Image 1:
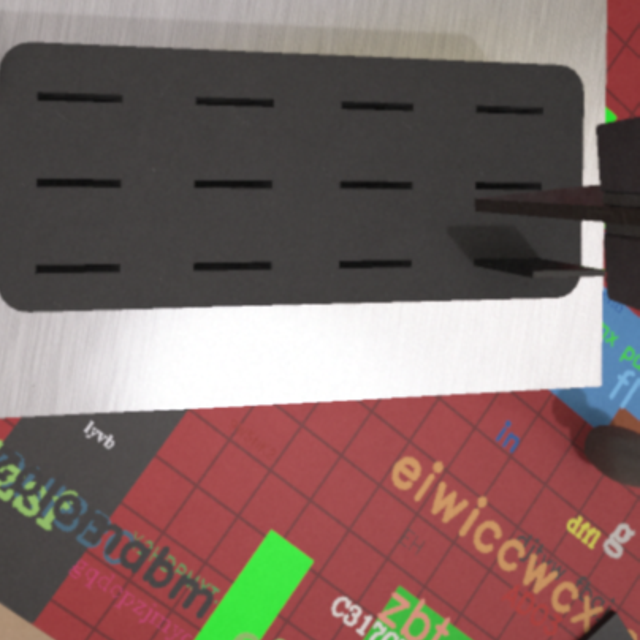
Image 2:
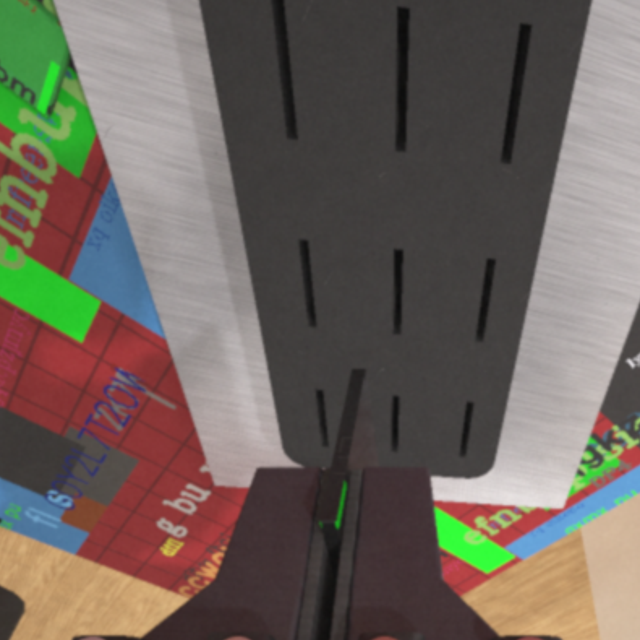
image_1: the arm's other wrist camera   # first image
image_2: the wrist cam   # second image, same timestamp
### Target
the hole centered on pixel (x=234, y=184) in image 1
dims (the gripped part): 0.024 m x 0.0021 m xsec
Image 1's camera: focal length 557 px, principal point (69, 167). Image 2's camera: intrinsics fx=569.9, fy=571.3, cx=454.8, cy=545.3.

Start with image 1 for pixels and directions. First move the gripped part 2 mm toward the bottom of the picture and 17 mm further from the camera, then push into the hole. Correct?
No. That move goes the wrong way. Swing the gripped part's rear end 2° nearer to the camera, pivoting on its leading end. Roll it 6° clockwise, as seen from its rear end. Shift the gripped part 2 mm toward the bottom of the picture and 17 mm nearer to the camera. Then slide it straight in.
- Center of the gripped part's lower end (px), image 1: (535, 197)
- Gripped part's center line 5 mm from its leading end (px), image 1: (568, 199)
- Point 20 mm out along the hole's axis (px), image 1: (267, 187)
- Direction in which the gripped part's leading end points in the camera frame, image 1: [-0.18, 0.00, 0.98]
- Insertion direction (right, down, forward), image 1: [-0.14, -0.01, 0.99]
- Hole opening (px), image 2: (397, 294)
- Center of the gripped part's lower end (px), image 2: (368, 430)
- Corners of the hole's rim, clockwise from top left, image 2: (393, 248), (403, 249), (401, 334), (392, 334)
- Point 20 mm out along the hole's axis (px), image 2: (392, 335)
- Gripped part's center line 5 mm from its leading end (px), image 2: (364, 450)
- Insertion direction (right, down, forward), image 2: [0.00, -0.79, 0.62]
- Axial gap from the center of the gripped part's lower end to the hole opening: 76 mm
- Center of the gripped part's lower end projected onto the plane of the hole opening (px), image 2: (396, 229)
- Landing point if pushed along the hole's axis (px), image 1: (288, 182)
